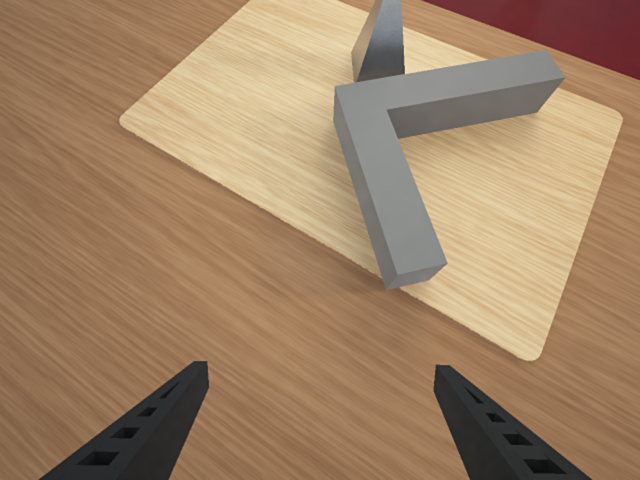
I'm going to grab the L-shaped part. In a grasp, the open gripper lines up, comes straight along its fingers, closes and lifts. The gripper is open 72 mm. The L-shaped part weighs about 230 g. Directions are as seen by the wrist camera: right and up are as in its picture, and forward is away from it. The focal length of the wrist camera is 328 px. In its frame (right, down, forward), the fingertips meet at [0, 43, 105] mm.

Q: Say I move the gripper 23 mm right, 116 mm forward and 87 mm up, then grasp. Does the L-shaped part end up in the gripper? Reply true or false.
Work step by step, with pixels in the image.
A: Open fingertips: [301, 174] and [408, 175]
Their height above the table: 14 mm
Way in: clear.
The fingers overlap it by 26 mm from their tips.
Width at the pads: 29 mm
Once gripped, the pads press on it head-on.
Weight: about 230 g
Center of mass: [421, 136]
The pads can hold that.
Answer: true

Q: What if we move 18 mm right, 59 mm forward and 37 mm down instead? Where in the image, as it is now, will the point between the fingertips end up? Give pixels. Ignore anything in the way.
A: [355, 400]

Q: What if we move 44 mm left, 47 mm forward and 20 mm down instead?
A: [224, 377]
